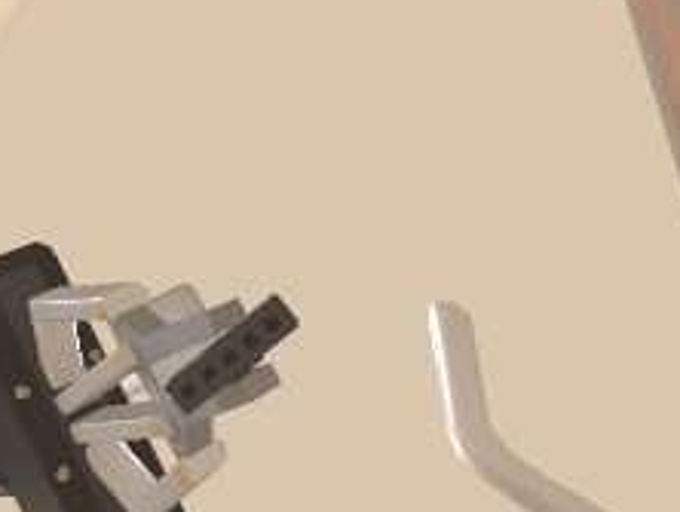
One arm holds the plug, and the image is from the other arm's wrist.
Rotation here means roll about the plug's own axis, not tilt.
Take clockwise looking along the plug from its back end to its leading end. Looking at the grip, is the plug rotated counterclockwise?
no
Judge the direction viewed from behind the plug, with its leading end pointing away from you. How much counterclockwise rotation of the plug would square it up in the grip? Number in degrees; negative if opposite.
13
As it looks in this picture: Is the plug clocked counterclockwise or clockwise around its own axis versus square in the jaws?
counterclockwise
